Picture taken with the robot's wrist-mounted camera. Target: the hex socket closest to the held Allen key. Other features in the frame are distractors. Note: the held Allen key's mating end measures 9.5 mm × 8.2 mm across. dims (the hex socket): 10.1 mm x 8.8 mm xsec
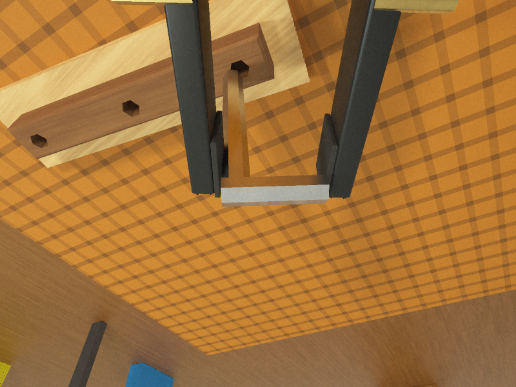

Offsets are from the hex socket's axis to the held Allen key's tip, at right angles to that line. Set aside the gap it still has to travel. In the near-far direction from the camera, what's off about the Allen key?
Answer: It's too far from the camera.

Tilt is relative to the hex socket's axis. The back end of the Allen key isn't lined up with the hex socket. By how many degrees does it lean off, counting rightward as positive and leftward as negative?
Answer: +4.8°

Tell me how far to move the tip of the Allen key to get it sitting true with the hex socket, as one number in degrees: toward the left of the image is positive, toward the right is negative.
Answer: -4.8°

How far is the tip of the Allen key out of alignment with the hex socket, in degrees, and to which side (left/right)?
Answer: 4.8 degrees, left

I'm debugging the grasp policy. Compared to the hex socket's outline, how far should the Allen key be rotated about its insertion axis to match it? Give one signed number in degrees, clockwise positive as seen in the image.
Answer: -21.5°

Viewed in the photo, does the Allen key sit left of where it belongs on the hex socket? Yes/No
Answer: Yes

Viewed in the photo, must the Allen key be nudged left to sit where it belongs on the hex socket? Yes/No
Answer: No

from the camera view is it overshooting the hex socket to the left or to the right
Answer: to the left
